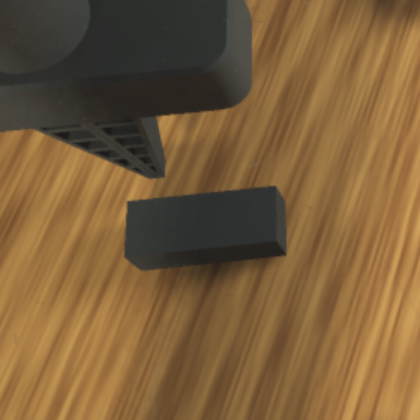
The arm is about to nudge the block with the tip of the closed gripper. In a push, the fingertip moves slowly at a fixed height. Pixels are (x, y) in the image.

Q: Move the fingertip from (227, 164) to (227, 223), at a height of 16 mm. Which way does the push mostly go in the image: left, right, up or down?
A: down

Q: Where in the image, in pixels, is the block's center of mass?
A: (208, 228)

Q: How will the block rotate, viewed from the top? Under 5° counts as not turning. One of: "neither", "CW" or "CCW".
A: CW
